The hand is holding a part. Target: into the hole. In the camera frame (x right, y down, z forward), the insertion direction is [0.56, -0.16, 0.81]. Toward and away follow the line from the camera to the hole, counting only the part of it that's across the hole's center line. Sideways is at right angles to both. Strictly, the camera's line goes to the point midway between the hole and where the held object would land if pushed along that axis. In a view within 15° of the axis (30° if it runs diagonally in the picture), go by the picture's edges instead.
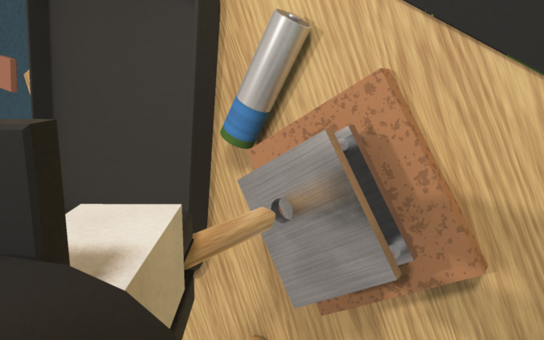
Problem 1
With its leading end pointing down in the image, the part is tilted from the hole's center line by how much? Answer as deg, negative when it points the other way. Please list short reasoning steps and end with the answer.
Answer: Leading end at (272, 215)
30 mm back along its center line: (220, 237)
If it were straight, that would be at (220, 237)
The difference has a component of 0.0 px down in the image
At about 3.08 px/mm, that's 0.0 / 3.08 = 0.0 mm
Its tail end leans asin(0.0 / 30) = 0° that way
Answer: 0
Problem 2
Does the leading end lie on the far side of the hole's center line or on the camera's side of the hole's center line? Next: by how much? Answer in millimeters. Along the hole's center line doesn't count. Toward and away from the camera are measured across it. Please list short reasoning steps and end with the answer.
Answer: Leading end at (272, 215), hole at (281, 210)
Gap along the axis ≈ 2.3 mm
Pushed straight in, it lands at (275, 213)
Its miss has a component of 6.9 px away from the camera
Scale that way ≈ 2.07 px/mm
Offset = 6.9 / 2.07 = 3.3 mm
Answer: far side, 3.3 mm
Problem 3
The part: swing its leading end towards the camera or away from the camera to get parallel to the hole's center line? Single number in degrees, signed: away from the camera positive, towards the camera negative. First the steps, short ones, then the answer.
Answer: Leading end at (272, 215)
30 mm back along its center line: (220, 237)
If it were straight, that would be at (220, 237)
The difference has a component of 0.0 px towards the camera
At about 2.19 px/mm, that's 0.0 / 2.19 = 0.0 mm
Its tail end leans asin(0.0 / 30) = 0° that way
Answer: 0
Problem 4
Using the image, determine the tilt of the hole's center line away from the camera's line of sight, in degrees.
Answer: 37 degrees
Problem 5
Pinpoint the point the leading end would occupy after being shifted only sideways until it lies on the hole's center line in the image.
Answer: (278, 212)
